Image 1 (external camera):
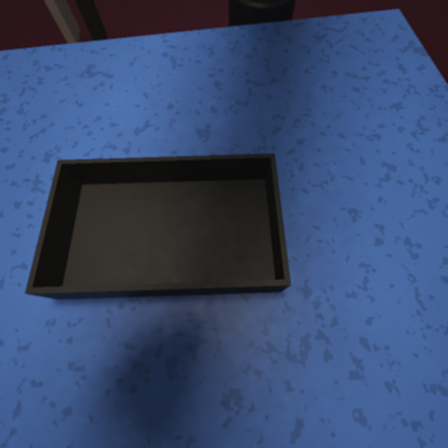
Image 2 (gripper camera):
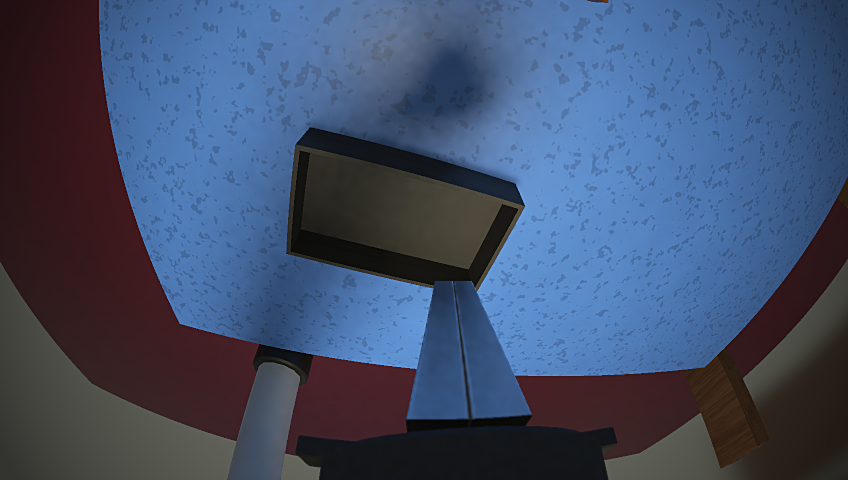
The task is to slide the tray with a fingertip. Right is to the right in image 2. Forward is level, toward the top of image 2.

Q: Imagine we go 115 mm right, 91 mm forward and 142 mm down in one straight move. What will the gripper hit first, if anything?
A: Nothing
